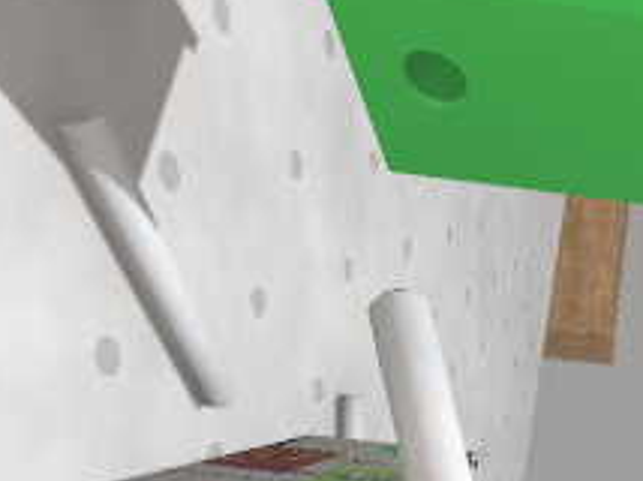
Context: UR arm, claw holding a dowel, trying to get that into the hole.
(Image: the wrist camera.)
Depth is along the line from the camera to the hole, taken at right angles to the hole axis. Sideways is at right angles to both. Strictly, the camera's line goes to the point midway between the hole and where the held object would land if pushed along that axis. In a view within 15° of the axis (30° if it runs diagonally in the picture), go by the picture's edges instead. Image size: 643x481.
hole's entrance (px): [434, 80]
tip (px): [397, 302]
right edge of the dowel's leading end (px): [418, 303]
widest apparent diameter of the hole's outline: 66 px
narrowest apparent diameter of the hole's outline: 43 px
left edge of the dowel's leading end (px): [375, 301]
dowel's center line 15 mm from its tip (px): [417, 385]
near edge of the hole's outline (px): [439, 58]
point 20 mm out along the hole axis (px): [414, 172]
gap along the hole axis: 46.1 mm
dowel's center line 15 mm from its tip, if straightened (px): [379, 386]
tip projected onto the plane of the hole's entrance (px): [445, 76]

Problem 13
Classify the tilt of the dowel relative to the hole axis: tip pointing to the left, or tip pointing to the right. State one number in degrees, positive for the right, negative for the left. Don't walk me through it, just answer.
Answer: -19.7

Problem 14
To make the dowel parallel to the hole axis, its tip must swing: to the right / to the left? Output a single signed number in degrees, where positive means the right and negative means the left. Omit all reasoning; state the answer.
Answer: 19.7

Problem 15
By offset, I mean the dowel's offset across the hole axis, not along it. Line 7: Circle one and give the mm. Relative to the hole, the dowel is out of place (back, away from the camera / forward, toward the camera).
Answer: Forward, toward the camera, 1.8 mm
